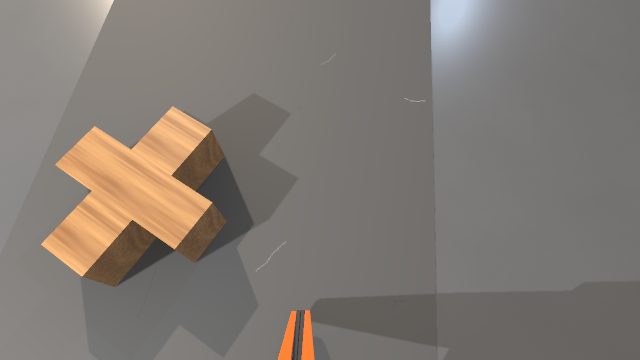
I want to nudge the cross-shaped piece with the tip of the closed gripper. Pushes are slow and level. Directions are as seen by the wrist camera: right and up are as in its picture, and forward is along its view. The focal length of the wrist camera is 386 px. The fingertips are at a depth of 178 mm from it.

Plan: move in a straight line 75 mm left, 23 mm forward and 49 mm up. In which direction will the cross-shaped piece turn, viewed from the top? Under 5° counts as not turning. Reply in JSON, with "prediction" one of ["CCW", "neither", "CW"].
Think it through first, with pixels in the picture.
The push goes from (301, 316) to (160, 206).
In the picture, it goes mostly left.
The center of mass is at (144, 194). Projected to the push's height, it's at (151, 200).
The push's line passes through the center of mass.
Pushing left, through the center of mass, slides it with almost no turn.
Answer: {"prediction": "neither"}
